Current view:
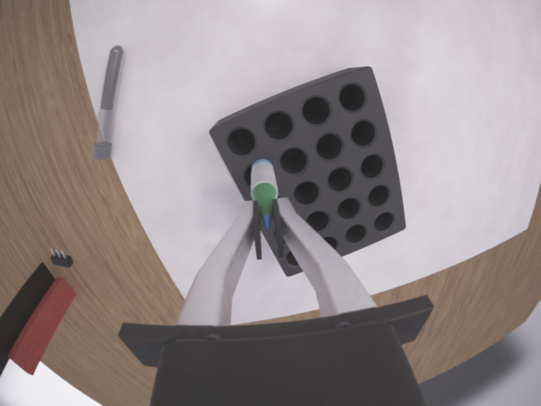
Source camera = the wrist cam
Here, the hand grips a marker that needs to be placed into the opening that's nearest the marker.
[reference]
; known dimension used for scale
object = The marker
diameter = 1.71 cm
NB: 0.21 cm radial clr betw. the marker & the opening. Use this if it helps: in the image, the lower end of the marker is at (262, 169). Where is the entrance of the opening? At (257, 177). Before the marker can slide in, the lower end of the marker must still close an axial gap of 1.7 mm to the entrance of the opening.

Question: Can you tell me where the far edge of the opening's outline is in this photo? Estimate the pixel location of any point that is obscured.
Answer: (258, 189)
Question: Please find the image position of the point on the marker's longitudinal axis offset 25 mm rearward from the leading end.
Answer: (263, 181)
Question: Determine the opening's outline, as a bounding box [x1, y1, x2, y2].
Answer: [244, 164, 271, 189]
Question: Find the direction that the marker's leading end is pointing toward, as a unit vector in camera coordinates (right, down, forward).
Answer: [-0.06, -0.46, 0.89]
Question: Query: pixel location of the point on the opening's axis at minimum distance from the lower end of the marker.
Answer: (257, 177)
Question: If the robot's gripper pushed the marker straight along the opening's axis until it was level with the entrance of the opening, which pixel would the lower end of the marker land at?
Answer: (262, 168)
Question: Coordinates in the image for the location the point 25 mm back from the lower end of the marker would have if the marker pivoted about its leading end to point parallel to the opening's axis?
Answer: (263, 181)
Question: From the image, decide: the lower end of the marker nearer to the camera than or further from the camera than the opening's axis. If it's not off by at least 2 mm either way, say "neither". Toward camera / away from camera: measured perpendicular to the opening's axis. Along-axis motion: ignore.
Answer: nearer
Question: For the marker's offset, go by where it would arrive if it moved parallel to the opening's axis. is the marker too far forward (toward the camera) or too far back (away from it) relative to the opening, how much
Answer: too far forward, 7 mm
